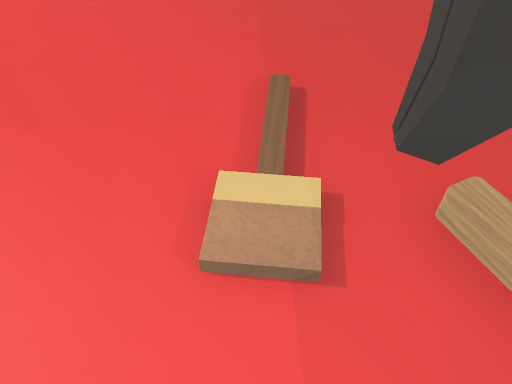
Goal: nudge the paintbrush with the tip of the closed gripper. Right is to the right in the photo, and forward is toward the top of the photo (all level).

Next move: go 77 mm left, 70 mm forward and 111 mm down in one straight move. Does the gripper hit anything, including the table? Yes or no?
No
